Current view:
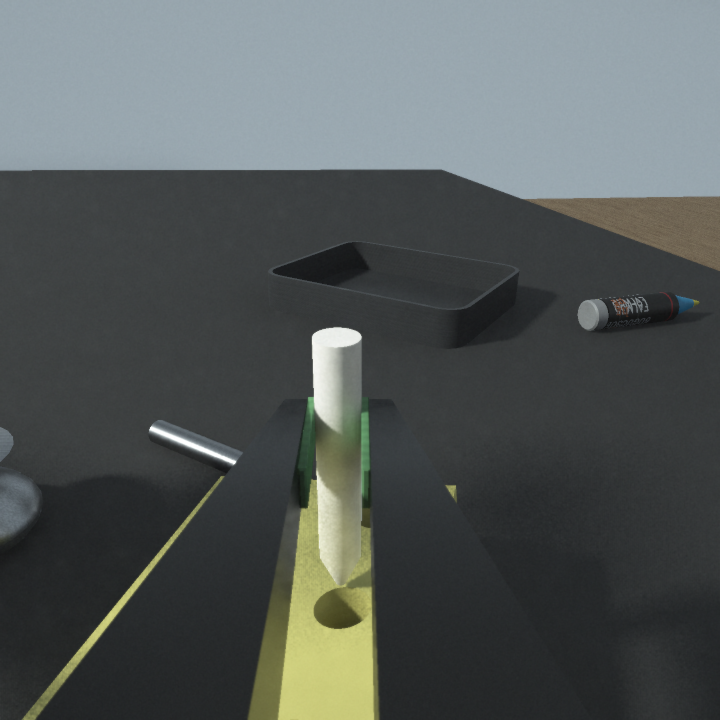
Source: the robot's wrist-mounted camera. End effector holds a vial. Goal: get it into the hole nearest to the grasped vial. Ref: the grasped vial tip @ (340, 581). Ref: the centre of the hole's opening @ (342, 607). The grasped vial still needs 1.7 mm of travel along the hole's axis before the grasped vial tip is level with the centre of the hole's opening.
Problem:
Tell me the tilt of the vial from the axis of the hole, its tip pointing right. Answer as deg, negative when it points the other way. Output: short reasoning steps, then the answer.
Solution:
Tip at (340, 581)
50 mm back along its center line: (337, 364)
If it were straight, that would be at (306, 357)
The difference has a component of 28.4 px right
At about 5.65 px/mm, that's 28.4 / 5.65 = 5.0 mm
Its rear end leans asin(5.0 / 50) = 6° that way, so its tip points left
=> -6
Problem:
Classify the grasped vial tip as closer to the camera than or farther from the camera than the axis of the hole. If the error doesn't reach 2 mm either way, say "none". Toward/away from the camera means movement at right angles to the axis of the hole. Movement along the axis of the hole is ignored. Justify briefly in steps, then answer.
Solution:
Tip at (340, 581), hole at (342, 607)
Gap along the axis ≈ 1.7 mm
Pushed straight in, it lands at (341, 588)
Its miss has a component of 18.7 px farther from the camera
Scale that way ≈ 3.37 px/mm
Offset = 18.7 / 3.37 = 5.5 mm
=> farther
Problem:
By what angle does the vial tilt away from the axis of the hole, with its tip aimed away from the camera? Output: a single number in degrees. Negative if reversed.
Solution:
5
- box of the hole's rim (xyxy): [313, 587, 371, 628]
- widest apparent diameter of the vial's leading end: 10 px
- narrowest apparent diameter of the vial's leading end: 7 px
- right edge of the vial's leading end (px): (345, 581)
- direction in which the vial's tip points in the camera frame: [0.00, 0.90, 0.43]
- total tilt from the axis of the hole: 8°
